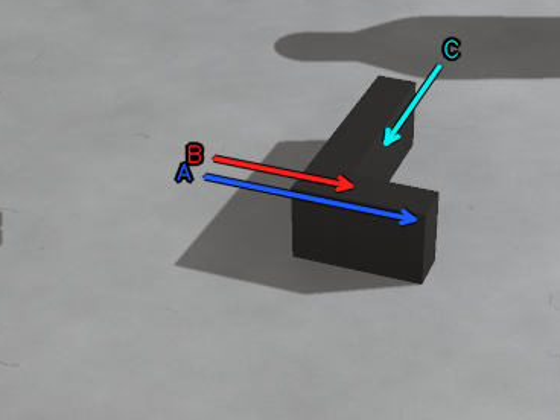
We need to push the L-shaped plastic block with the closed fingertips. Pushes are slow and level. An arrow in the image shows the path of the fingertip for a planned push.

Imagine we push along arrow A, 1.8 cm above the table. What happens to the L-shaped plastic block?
It slides, and turns counterclockwise by about 45° (seen from above).
